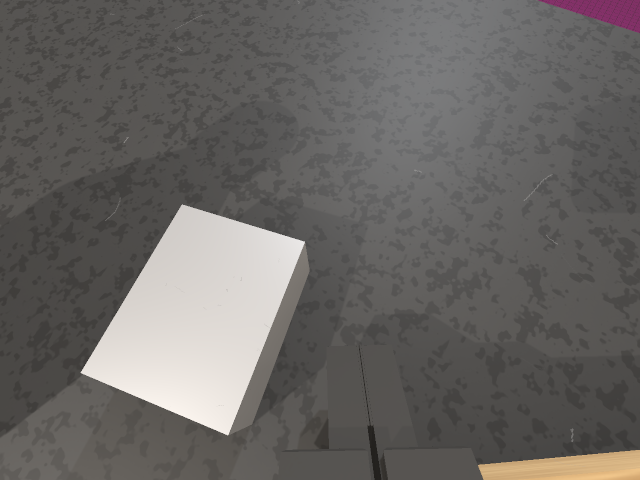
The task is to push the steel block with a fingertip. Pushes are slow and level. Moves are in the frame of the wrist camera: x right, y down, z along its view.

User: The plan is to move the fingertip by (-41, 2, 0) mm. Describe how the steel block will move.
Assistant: It slides, and turns clockwise by about 25° (seen from above).

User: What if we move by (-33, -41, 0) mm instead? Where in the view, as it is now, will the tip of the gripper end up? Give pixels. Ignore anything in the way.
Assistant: (260, 240)

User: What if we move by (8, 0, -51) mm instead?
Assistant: (438, 470)
